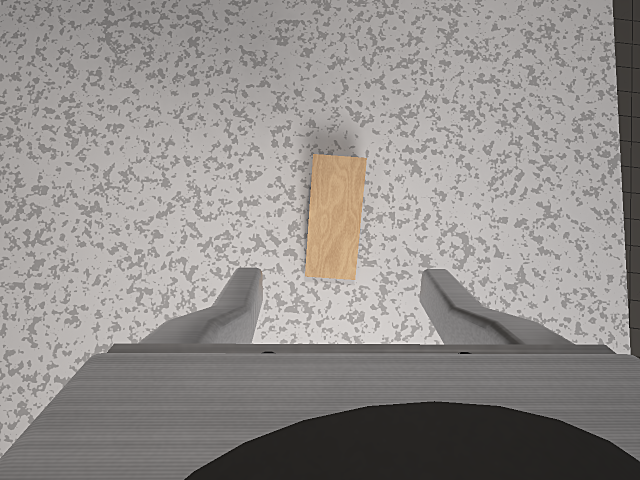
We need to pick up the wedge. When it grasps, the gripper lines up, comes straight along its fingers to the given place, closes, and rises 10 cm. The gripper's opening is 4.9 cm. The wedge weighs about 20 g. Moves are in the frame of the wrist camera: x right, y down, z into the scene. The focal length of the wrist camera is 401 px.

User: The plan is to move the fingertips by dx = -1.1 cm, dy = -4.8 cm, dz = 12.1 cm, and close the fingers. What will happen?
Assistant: A finger hits the wedge on the way in.

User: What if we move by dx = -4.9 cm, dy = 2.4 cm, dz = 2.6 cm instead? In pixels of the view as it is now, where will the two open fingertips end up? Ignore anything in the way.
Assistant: (140, 343) and (272, 343)

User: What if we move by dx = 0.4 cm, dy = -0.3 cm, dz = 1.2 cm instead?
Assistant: (280, 274) and (423, 275)
